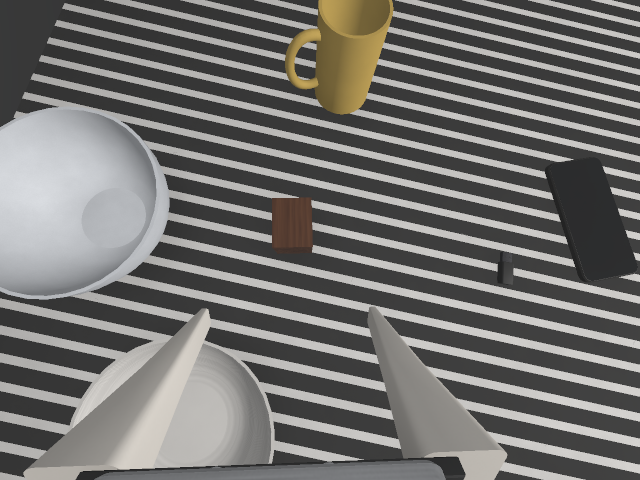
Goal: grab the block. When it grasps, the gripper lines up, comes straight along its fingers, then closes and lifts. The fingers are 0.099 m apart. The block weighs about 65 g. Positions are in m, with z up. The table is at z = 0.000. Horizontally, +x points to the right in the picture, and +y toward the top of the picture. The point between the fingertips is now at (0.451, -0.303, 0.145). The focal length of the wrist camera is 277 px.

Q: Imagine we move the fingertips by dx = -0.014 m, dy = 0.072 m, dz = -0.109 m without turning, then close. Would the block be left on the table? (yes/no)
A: no
